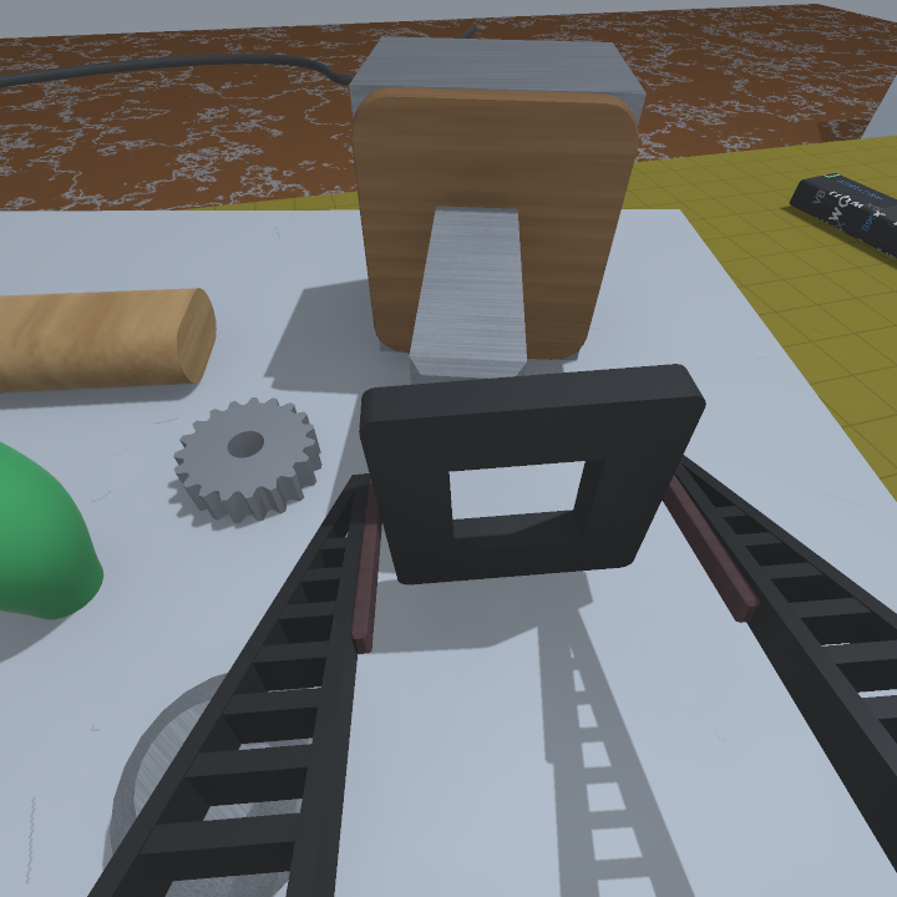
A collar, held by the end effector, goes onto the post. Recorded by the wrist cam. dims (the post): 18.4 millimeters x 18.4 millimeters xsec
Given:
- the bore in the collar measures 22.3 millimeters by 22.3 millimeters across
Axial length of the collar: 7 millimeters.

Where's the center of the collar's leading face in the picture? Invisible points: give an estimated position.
(516, 477)

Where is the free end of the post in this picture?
(465, 410)

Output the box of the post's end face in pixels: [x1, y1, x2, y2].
[421, 375, 513, 440]

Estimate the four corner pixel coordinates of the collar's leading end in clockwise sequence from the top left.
(358, 387), (690, 361), (620, 536), (399, 554)

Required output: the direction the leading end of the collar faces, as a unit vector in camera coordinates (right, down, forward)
[-0.06, -0.75, 0.66]

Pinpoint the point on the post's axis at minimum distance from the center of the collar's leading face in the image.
(463, 445)

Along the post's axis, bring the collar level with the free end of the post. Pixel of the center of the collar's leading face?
(515, 442)

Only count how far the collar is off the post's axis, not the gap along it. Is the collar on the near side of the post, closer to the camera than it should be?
No

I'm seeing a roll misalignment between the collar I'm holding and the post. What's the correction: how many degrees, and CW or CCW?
3° CW

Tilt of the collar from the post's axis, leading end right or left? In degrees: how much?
left, 7 degrees

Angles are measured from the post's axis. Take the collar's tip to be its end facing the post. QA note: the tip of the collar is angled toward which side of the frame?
Left

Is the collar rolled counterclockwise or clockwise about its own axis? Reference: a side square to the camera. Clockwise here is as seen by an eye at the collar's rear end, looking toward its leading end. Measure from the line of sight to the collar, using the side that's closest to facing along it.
clockwise

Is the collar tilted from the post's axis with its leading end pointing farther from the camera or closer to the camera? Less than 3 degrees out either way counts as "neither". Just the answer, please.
neither

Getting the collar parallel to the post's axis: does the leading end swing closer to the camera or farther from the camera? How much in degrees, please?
0 degrees
